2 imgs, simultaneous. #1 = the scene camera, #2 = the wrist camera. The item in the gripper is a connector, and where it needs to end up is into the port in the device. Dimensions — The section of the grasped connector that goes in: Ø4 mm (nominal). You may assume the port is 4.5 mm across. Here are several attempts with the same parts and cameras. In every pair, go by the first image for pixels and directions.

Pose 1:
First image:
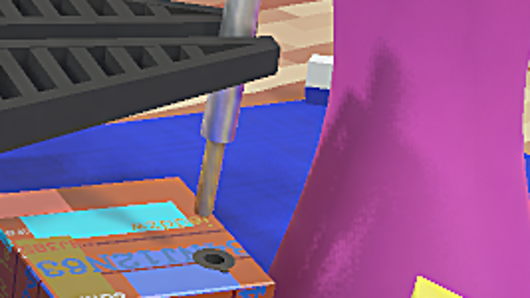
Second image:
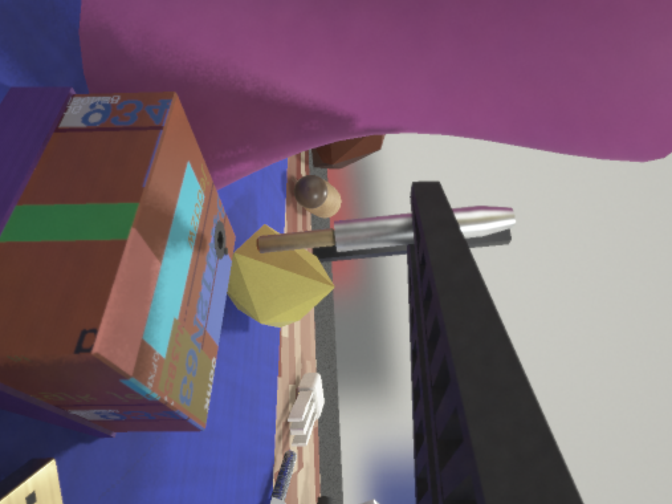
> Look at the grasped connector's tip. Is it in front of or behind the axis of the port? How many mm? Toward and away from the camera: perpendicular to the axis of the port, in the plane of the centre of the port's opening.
0.6 mm behind
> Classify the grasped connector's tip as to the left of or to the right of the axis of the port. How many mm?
3.8 mm left
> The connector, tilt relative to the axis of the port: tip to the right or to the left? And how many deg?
2° left
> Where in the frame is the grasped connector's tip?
(202, 214)
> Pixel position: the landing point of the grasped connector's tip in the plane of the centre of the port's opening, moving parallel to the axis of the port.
(196, 255)
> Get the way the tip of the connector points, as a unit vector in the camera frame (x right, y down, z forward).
[-0.21, 0.88, 0.43]

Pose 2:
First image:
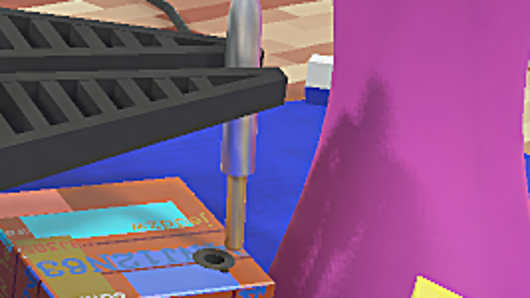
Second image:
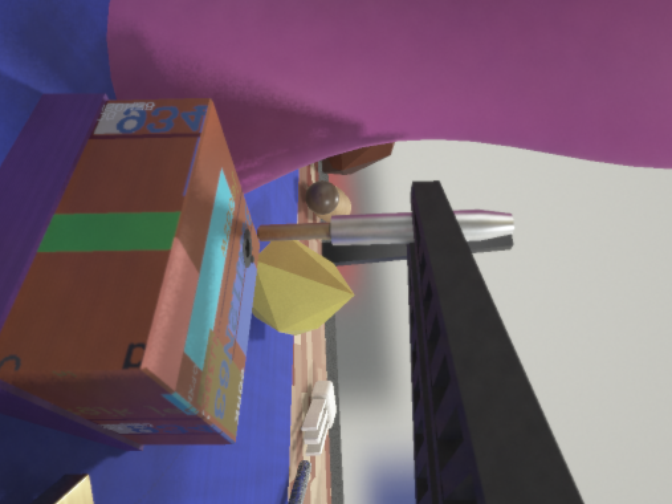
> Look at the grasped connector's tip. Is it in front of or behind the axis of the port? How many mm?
2.0 mm behind
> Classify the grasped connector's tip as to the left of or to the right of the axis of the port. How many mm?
3.8 mm right
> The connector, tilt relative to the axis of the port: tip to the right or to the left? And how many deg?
5° right
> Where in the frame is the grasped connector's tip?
(233, 248)
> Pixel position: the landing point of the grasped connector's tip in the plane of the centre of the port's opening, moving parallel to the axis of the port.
(232, 257)
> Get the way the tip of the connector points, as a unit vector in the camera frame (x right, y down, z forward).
[-0.07, 0.89, 0.45]

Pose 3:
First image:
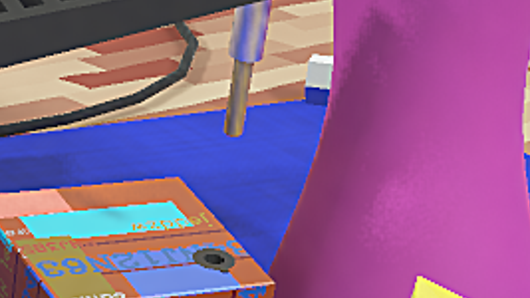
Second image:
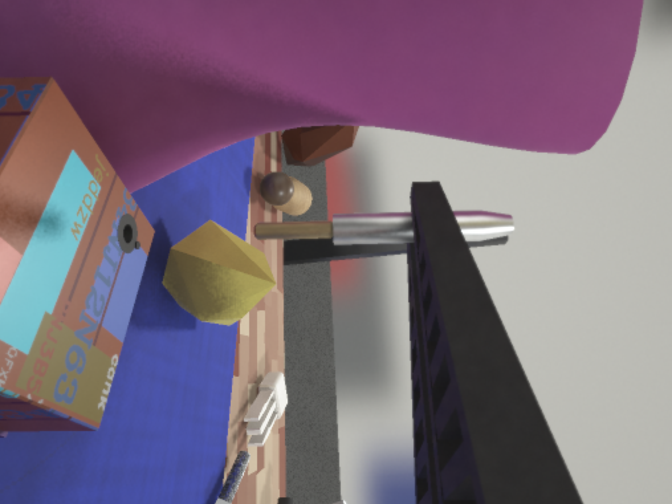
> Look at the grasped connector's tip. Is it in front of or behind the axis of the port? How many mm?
0.0 mm
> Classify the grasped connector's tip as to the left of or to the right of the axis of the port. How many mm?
0.0 mm
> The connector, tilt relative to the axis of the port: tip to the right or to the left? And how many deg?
1° left
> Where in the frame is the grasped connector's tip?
(232, 134)
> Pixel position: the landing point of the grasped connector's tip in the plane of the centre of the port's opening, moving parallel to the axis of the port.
(213, 259)
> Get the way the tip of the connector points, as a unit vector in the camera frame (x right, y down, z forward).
[-0.18, 0.85, 0.50]

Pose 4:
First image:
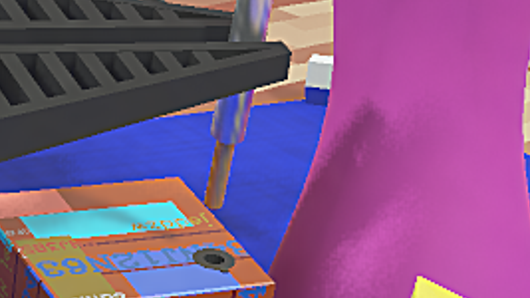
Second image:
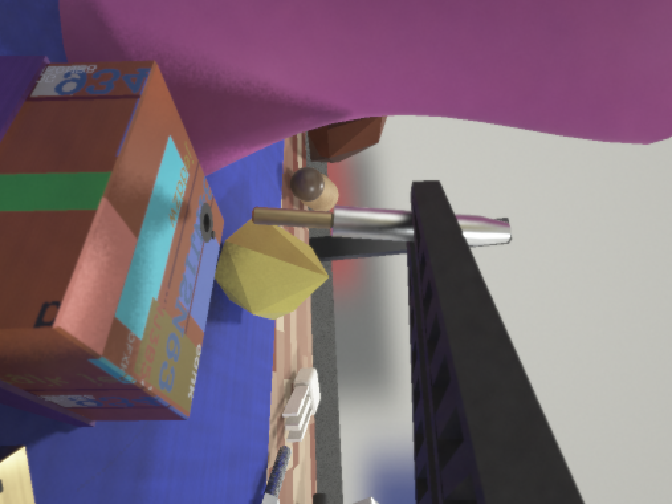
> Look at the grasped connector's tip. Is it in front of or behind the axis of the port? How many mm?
2.5 mm behind
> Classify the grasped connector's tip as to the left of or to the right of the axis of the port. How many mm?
1.9 mm left
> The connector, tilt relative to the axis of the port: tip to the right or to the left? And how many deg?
3° left
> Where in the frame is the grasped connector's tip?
(212, 205)
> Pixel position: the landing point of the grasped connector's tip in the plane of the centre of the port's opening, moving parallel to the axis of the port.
(205, 252)
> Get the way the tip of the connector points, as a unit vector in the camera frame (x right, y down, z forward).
[-0.21, 0.77, 0.60]

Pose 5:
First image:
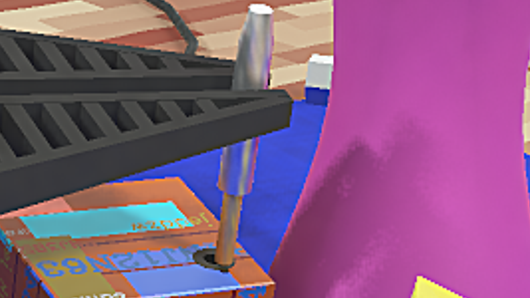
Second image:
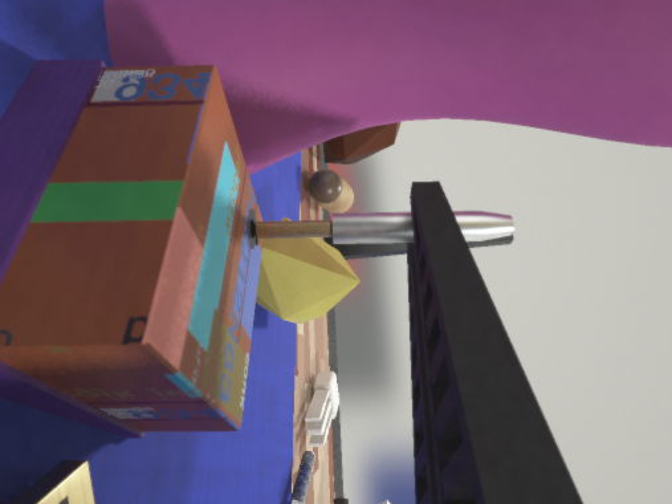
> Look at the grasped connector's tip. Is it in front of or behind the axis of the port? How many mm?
1.3 mm in front
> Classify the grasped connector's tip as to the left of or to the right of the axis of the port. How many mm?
2.0 mm right
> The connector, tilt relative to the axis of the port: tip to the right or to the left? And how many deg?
0°
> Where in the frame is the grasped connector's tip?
(223, 262)
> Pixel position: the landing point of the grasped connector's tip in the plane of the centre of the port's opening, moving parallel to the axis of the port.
(223, 263)
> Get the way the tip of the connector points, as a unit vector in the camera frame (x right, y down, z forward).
[-0.16, 0.85, 0.50]

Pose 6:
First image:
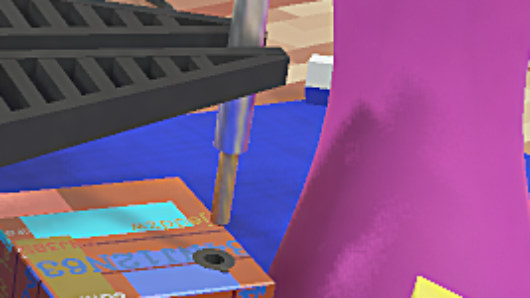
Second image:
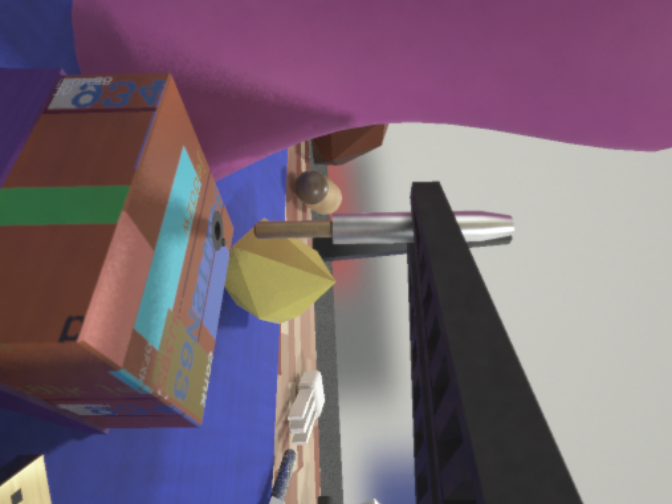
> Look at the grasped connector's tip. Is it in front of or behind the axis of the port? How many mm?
0.0 mm
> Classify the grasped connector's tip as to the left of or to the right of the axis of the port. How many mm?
0.0 mm
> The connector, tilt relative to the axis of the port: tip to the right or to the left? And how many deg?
0°
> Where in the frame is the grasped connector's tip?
(219, 222)
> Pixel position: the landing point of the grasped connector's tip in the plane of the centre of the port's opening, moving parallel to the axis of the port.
(213, 259)
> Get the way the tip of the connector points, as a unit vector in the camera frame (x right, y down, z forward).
[-0.16, 0.85, 0.51]
